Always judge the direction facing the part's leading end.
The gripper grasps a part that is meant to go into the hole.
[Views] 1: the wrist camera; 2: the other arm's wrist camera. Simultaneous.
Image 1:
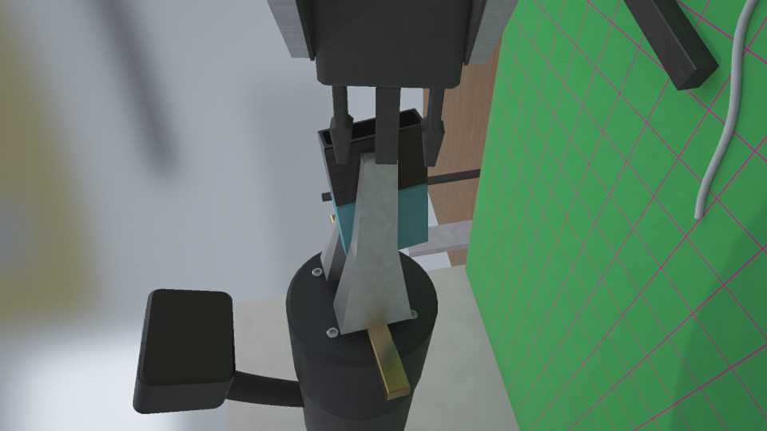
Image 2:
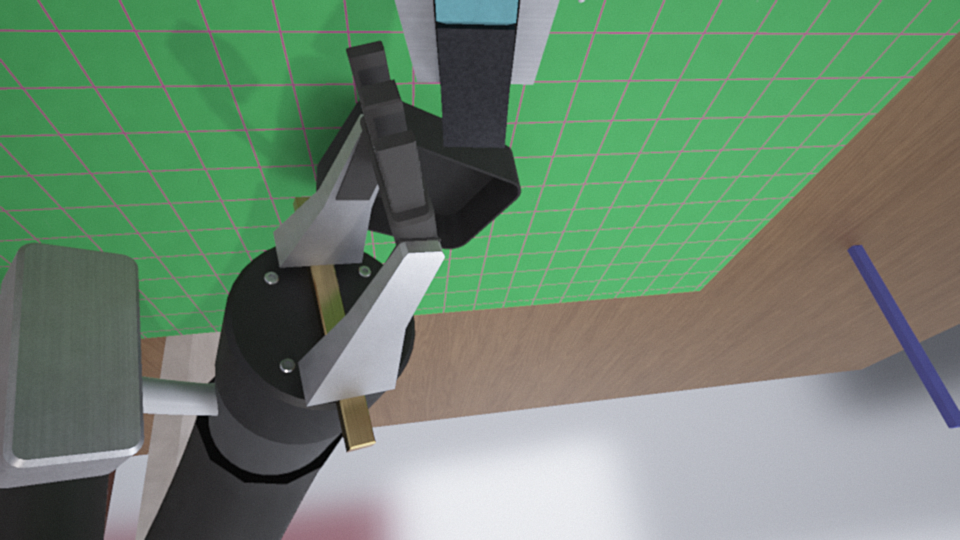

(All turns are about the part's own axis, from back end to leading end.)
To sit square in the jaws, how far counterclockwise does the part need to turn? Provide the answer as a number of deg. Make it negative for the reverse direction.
0
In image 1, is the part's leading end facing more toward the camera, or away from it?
away
